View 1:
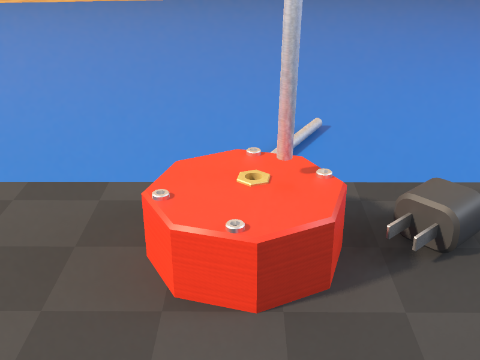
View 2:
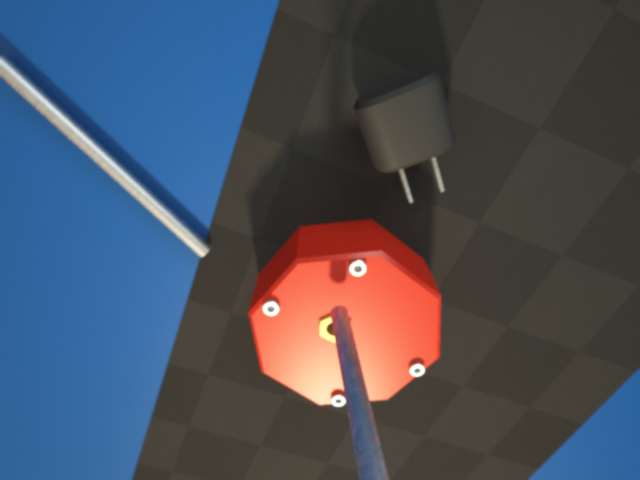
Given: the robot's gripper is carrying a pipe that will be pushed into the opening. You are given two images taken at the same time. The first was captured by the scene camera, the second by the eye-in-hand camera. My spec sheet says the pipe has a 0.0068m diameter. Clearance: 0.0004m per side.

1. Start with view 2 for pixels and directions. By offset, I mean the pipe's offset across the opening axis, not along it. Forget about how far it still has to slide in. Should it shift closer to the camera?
No

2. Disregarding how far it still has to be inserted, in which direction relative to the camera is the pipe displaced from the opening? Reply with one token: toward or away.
toward

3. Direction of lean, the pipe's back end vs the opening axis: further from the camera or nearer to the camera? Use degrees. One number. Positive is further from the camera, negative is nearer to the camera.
1

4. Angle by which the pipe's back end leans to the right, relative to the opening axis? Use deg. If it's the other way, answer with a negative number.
5
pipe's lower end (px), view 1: x=284, y=156
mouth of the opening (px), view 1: x=253, y=176
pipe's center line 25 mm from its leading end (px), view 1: x=287, y=101
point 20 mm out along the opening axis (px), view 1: x=253, y=131
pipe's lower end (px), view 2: x=339, y=312
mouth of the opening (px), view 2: x=335, y=329
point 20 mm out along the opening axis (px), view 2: x=337, y=364
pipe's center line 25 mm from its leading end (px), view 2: x=349, y=360
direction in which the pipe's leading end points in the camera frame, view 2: [-0.09, -0.46, 0.88]
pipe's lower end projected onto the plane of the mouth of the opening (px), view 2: x=338, y=301
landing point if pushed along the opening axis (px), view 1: x=284, y=172

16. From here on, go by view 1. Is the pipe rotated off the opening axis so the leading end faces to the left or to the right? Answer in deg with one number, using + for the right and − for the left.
-1

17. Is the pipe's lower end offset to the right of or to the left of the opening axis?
right

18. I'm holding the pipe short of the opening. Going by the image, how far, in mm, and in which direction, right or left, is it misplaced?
12.9 mm, right
